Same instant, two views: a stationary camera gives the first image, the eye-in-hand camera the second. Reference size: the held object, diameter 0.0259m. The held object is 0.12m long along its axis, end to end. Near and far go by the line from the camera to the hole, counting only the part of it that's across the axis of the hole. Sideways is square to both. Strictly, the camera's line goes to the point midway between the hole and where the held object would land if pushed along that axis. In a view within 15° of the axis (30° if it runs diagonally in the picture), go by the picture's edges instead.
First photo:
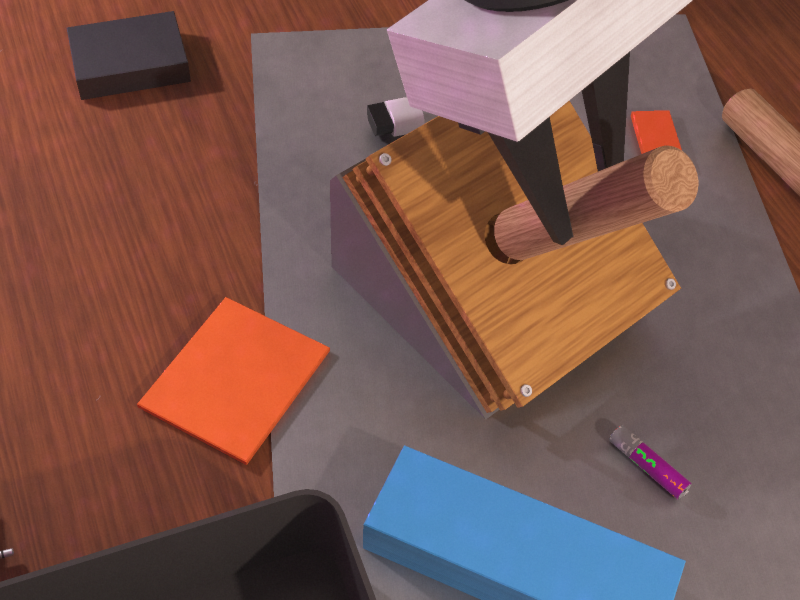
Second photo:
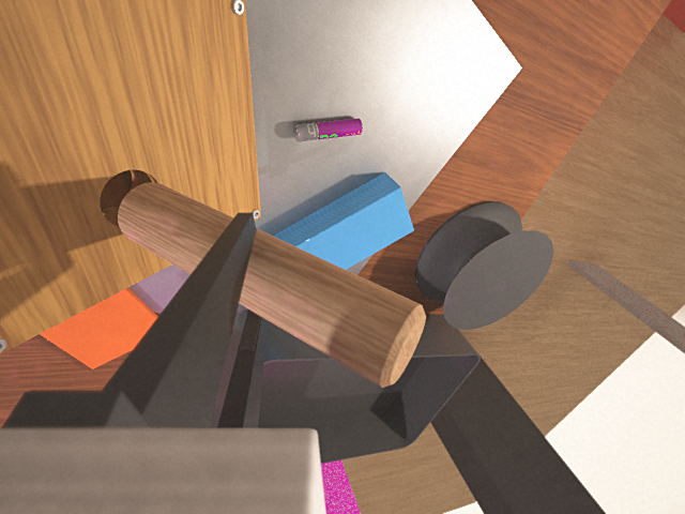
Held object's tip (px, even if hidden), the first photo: (515, 234)
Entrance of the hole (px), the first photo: (508, 238)
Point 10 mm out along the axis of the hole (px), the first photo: (518, 233)
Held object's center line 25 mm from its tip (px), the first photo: (543, 224)
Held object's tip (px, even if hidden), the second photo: (146, 211)
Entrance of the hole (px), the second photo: (132, 199)
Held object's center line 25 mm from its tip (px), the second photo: (186, 232)
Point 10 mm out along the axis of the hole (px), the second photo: (146, 207)
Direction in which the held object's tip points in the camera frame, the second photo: [-0.83, -0.37, 0.41]
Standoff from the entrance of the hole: 10.2 mm
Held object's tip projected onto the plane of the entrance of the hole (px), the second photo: (132, 203)
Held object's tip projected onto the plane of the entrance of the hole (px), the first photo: (505, 238)

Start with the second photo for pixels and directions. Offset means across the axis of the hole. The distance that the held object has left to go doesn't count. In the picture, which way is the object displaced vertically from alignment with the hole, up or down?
Down

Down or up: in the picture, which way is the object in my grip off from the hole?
down

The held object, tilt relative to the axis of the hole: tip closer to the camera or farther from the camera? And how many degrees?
2° closer

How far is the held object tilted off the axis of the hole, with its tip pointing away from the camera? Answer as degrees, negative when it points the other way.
-2

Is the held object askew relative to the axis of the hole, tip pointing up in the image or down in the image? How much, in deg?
3° down
